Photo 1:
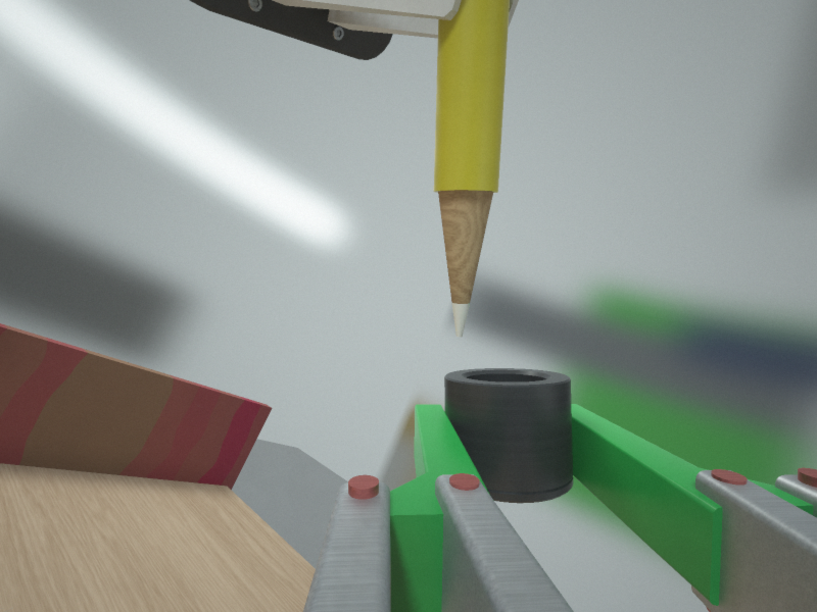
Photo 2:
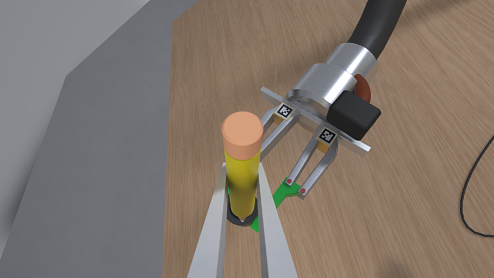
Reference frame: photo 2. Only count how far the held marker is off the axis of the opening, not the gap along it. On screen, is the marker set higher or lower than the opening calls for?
lower
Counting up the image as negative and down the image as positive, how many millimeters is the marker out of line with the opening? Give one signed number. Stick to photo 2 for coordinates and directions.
+13.0 mm
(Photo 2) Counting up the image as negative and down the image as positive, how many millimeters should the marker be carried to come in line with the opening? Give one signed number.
-13.0 mm
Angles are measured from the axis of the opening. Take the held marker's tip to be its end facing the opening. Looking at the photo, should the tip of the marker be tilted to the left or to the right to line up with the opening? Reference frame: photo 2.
To the right.
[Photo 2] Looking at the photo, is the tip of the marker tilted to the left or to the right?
To the left.
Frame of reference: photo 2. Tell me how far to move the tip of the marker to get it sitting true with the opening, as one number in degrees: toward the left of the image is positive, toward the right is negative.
-8°
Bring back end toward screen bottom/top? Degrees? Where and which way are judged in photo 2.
Toward screen bottom, 11°
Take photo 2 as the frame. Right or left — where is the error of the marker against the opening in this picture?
Right
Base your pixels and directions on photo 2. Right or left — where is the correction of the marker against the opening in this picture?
Left
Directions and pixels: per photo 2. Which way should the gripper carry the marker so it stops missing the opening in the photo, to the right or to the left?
It should carry it to the left.
